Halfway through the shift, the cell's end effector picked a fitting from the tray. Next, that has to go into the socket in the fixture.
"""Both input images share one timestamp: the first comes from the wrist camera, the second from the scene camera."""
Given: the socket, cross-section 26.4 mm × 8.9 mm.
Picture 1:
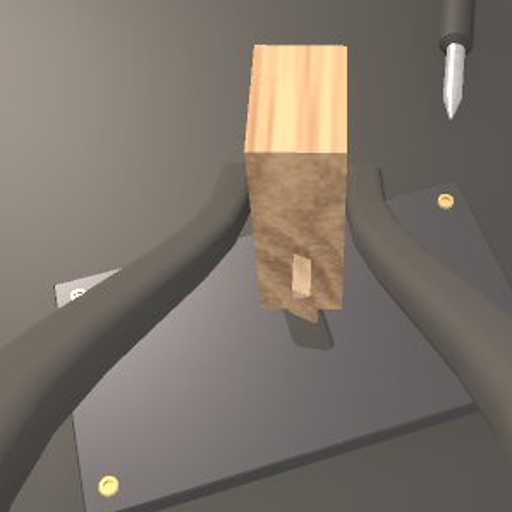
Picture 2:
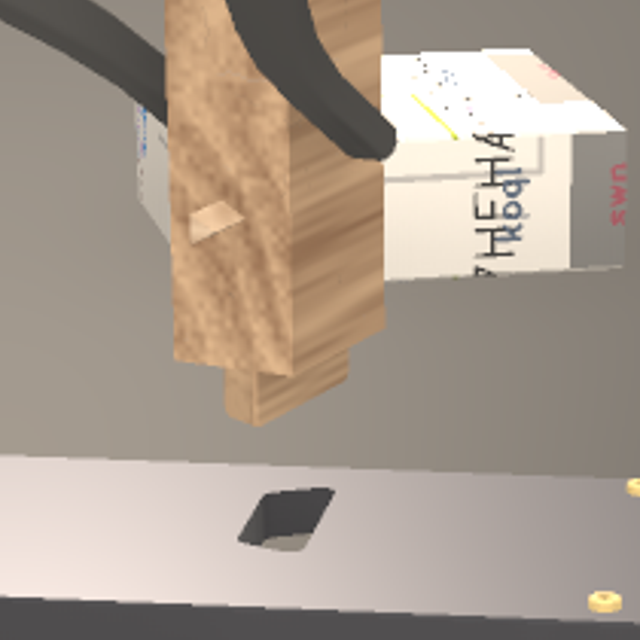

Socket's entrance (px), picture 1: (300, 303)
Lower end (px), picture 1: (303, 275)
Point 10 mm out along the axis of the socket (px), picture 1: (299, 280)
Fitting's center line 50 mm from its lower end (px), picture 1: (299, 123)
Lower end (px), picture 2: (282, 399)
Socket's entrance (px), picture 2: (285, 518)
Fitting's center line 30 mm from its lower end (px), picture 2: (277, 157)
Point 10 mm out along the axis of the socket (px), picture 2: (283, 440)
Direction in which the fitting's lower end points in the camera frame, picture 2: [0.00, 0.93, 0.37]
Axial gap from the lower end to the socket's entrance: 15.9 mm
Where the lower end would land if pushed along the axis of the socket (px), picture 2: (284, 524)
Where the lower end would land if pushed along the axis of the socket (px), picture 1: (305, 311)
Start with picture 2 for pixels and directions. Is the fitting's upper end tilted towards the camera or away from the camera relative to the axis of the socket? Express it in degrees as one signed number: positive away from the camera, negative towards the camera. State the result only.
0
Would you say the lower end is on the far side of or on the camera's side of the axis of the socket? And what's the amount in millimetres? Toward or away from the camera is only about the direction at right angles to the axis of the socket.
Camera's side, 2.3 mm
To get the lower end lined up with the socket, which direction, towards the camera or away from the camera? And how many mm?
Away, 2.3 mm
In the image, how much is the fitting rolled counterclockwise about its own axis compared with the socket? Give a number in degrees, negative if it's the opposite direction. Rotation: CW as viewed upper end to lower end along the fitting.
-18
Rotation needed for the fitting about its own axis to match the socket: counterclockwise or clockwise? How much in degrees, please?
Counterclockwise, 18°
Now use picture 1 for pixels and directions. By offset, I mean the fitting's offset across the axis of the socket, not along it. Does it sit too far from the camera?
No.
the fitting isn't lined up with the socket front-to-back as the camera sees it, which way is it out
forward, toward the camera
